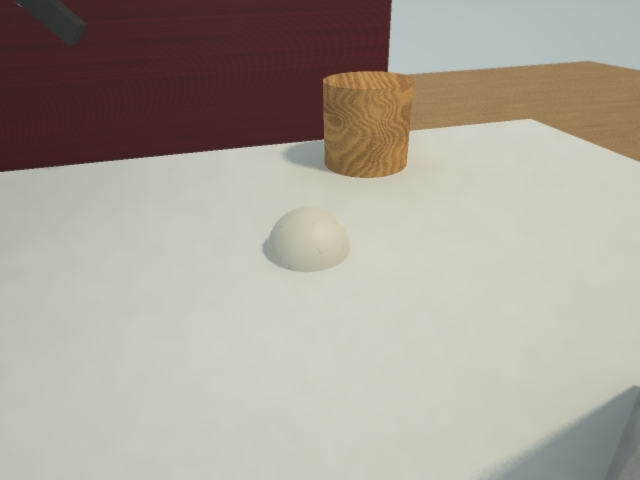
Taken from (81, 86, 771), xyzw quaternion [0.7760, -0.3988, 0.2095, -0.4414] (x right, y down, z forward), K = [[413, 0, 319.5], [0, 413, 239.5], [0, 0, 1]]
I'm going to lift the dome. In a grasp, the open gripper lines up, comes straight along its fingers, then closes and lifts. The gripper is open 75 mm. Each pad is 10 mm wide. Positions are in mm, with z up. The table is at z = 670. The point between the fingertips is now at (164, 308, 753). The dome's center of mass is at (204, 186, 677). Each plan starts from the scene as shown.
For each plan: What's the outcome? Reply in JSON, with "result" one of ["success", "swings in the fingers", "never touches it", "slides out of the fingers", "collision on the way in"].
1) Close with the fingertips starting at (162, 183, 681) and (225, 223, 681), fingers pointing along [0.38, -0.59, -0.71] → {"result": "never touches it"}
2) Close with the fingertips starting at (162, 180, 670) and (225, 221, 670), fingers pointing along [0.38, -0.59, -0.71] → {"result": "collision on the way in"}
